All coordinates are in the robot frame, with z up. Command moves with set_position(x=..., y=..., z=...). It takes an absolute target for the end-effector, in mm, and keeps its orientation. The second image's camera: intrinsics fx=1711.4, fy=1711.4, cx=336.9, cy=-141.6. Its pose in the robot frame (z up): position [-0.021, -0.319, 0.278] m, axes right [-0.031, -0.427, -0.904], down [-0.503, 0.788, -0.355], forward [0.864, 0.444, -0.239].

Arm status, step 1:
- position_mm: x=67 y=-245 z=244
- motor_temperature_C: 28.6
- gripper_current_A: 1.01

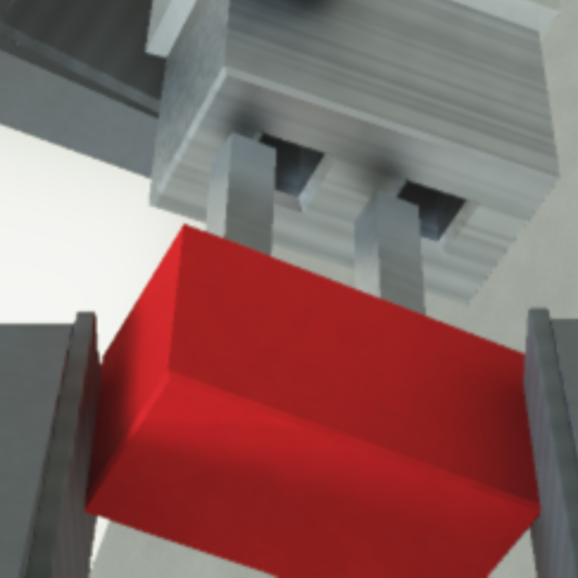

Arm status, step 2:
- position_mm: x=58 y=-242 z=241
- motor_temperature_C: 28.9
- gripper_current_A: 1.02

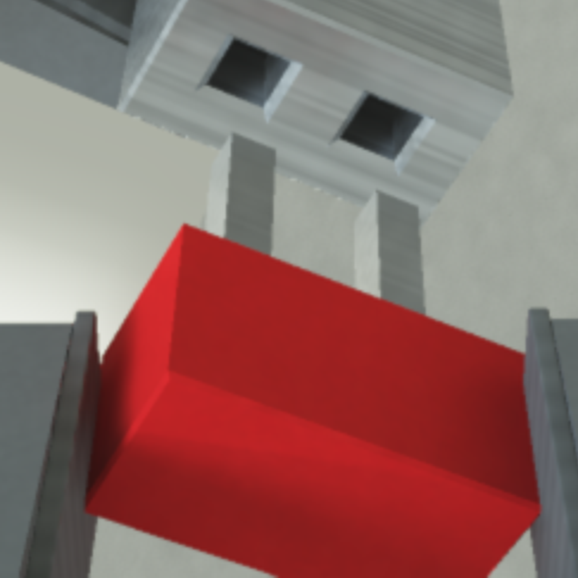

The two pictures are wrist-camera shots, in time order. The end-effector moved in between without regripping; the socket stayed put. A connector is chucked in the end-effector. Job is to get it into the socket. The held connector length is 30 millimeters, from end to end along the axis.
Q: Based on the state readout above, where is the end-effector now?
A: x=58 y=-242 z=241

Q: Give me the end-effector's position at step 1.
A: x=67 y=-245 z=244

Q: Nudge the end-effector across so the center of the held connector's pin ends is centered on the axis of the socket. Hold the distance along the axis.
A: set_position(x=58, y=-242, z=241)

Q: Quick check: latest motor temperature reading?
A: 28.9 C
